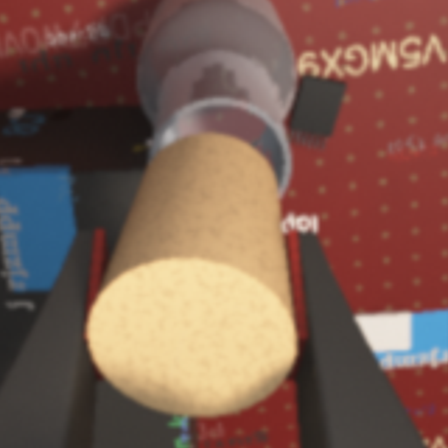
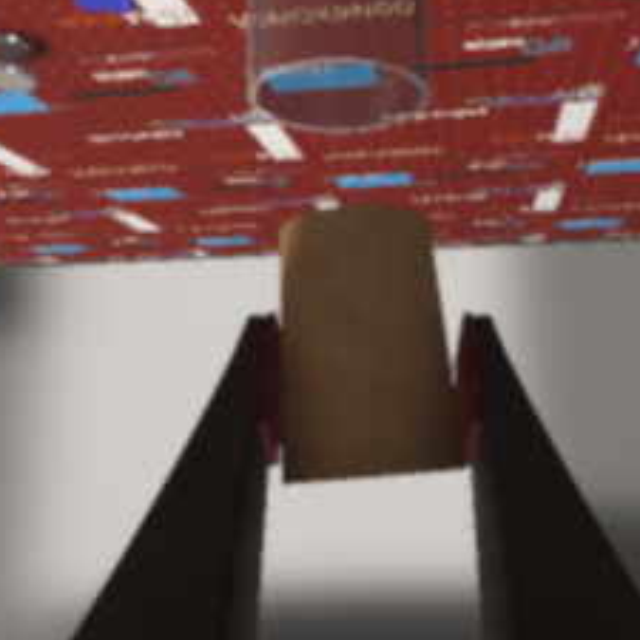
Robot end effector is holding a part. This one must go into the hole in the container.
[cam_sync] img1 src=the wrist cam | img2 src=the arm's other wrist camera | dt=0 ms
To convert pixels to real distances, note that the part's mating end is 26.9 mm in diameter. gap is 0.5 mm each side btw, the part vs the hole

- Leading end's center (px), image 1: (209, 194)
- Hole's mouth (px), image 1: (219, 166)
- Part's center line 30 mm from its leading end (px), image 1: (196, 297)
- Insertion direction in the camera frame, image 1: [0.02, -0.42, 0.91]
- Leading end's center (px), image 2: (354, 231)
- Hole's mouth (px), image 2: (339, 99)
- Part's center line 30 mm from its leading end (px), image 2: (369, 411)
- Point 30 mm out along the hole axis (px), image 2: (340, 276)
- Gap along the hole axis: 21.8 mm
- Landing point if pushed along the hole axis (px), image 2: (353, 107)
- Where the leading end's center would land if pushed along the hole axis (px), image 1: (209, 151)
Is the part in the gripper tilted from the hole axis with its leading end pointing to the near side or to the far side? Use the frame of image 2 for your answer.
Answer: Far side
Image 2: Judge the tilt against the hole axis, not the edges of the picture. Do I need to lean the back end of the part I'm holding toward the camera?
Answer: No.
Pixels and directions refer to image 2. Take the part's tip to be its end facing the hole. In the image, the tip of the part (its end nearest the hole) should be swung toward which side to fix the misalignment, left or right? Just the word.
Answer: right
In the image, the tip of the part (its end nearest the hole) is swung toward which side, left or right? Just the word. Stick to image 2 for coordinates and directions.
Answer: left
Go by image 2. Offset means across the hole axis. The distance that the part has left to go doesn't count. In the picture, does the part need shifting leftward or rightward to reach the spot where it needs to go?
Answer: It needs shifting leftward.
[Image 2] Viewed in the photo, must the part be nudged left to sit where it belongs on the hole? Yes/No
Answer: Yes
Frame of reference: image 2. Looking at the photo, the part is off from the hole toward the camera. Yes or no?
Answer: No
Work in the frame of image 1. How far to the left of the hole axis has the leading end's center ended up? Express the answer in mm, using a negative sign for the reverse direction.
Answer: 2.2
